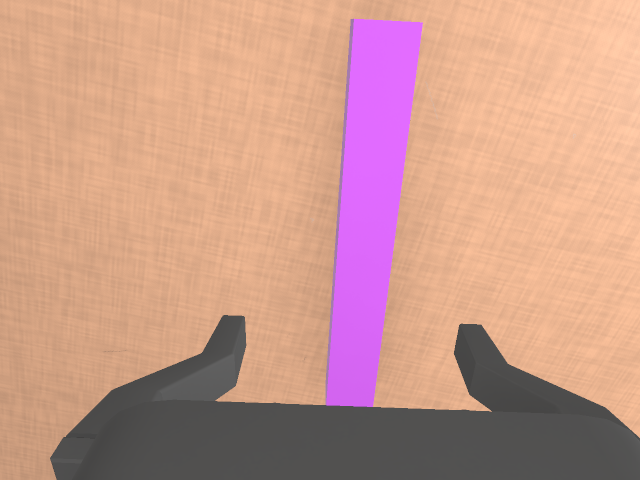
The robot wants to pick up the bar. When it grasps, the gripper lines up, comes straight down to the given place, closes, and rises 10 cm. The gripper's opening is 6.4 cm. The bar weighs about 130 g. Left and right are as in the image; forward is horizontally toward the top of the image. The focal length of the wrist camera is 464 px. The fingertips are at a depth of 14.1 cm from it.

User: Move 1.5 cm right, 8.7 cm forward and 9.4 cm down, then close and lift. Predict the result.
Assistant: It's held firmly, and lifts cleanly.

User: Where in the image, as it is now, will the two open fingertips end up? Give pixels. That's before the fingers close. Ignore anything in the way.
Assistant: (305, 15) and (463, 21)

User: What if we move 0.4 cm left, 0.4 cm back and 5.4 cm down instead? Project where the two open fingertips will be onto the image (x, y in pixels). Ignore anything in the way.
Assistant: (257, 260) and (412, 266)

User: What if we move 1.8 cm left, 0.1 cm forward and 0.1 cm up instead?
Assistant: (185, 331) and (398, 338)

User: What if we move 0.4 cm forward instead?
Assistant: (244, 321) and (457, 329)

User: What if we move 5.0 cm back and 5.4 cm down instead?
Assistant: (272, 349) and (412, 355)
